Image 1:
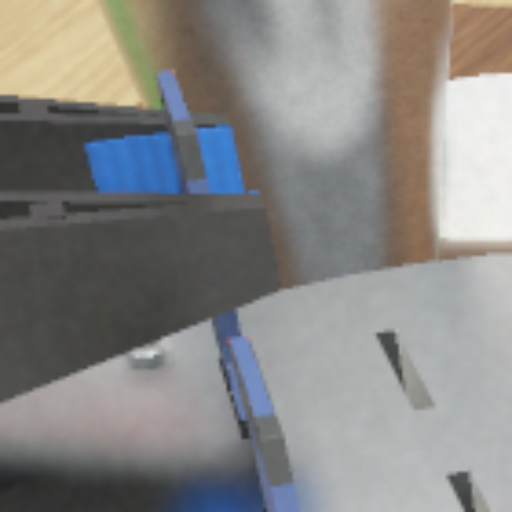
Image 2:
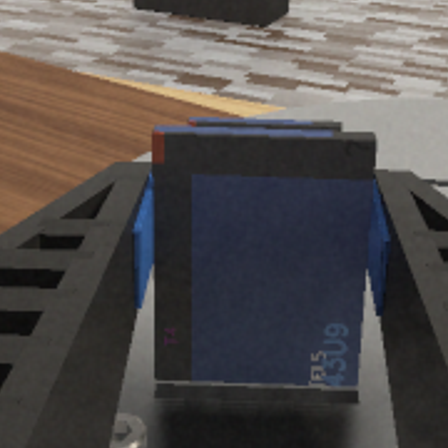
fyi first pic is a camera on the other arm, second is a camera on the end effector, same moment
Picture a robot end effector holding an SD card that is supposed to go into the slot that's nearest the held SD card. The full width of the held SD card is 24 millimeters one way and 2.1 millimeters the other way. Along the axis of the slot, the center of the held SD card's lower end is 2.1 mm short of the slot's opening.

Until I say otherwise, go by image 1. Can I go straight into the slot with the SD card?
Yes. It's lined up and straight, so slide it straight in.
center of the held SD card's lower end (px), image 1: (237, 378)
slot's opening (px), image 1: (240, 395)
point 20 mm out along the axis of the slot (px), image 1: (203, 230)
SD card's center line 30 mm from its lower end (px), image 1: (179, 119)
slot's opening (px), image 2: (256, 393)
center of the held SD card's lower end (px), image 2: (256, 379)
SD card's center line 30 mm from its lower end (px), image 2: (264, 148)
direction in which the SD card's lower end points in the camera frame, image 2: [-0.03, 0.94, 0.33]
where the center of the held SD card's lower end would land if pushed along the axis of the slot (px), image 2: (255, 393)
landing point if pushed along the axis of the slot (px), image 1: (240, 394)
